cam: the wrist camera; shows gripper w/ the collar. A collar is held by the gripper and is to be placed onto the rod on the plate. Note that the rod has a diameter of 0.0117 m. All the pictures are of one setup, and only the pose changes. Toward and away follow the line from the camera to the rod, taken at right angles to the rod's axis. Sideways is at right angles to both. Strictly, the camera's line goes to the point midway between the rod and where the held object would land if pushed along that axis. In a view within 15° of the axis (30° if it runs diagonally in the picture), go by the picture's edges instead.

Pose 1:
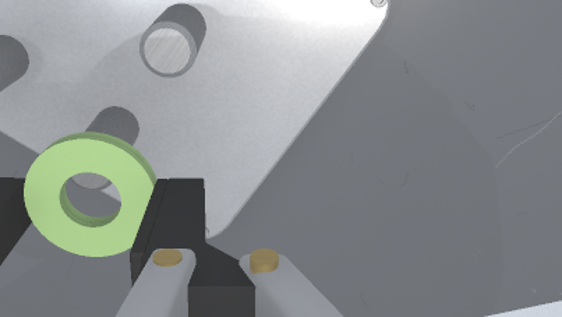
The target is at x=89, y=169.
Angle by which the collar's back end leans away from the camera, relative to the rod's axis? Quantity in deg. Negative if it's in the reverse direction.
0
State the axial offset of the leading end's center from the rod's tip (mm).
1.9 mm

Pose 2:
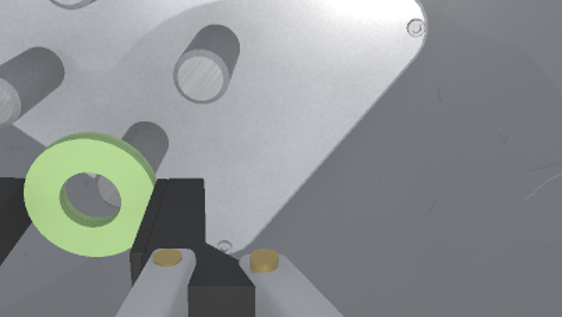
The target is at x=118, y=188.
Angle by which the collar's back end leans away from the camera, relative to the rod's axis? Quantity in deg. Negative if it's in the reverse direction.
-3
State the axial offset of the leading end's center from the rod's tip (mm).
2.3 mm

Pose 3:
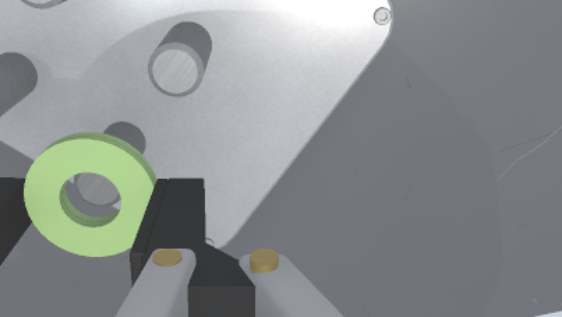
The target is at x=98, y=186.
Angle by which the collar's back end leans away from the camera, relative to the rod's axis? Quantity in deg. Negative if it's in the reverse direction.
0
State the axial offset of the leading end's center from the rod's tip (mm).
2.6 mm

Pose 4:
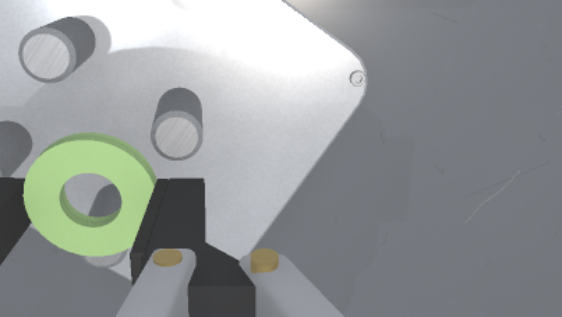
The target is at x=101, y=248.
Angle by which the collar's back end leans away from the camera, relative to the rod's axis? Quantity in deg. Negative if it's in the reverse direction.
+7
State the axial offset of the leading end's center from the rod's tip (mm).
3.2 mm

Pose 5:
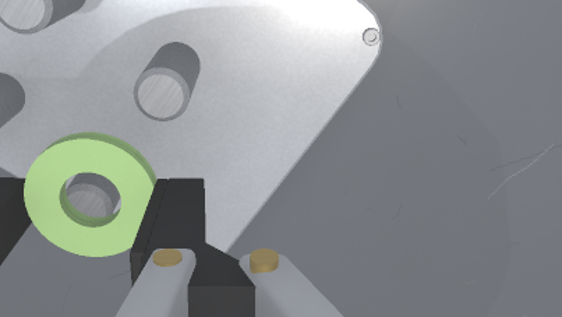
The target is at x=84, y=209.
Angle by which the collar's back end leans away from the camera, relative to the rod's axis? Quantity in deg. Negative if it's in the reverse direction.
0
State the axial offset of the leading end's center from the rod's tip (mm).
0.2 mm
